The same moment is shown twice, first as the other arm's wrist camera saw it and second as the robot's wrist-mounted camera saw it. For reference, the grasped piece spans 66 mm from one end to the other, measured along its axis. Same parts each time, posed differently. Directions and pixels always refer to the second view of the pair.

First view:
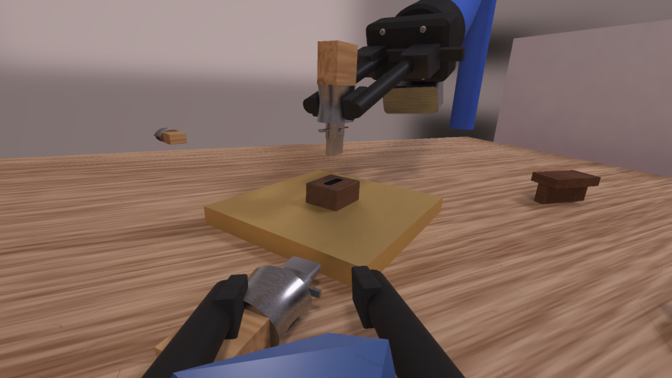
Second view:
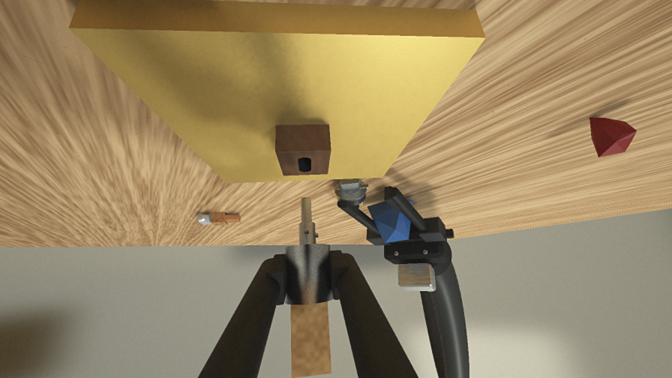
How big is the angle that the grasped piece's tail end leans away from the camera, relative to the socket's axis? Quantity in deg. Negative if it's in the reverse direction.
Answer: 0
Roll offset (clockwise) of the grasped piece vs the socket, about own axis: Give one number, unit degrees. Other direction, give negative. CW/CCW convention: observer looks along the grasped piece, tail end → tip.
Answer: 0
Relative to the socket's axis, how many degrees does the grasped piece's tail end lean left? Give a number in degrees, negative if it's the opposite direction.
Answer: 0
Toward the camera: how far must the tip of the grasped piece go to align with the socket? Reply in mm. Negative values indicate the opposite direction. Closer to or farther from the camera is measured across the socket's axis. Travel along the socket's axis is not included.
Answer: 0
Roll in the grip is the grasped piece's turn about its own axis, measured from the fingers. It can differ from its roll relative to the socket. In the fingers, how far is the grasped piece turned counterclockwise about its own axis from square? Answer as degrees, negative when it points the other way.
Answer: 0
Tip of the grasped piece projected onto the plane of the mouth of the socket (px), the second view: (304, 165)
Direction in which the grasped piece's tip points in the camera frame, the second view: [-0.07, -0.95, 0.31]

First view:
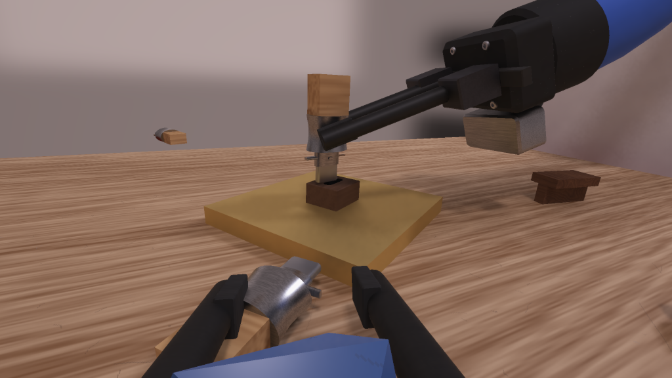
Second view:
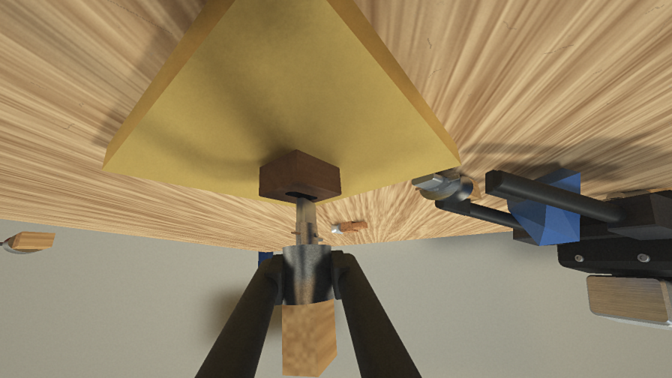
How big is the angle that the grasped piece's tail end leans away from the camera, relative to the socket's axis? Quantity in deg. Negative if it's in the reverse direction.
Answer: 0
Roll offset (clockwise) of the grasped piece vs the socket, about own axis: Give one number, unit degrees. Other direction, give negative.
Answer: 21
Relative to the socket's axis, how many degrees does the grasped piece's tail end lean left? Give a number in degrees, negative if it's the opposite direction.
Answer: 0
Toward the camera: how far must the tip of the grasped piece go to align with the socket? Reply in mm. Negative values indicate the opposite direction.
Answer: 5
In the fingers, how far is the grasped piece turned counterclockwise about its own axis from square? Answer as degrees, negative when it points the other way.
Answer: 22
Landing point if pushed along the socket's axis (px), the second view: (306, 199)
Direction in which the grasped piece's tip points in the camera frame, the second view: [-0.07, -0.95, 0.31]

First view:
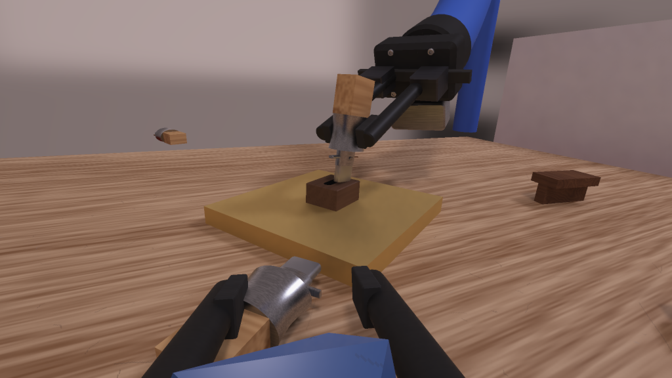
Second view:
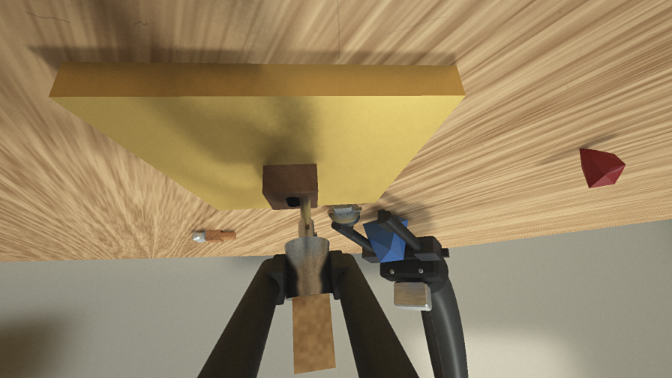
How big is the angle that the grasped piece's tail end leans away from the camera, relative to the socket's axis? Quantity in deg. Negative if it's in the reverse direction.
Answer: -8
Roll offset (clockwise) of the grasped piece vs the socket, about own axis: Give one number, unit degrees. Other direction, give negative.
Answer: 3
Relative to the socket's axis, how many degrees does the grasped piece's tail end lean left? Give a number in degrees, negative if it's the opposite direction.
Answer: -1
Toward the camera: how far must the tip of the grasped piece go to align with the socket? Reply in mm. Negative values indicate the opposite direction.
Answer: -2
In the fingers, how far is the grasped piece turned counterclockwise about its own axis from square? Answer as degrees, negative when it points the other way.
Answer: -3
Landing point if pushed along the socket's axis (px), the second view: (304, 200)
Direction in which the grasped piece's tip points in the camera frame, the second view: [-0.11, -0.89, 0.45]
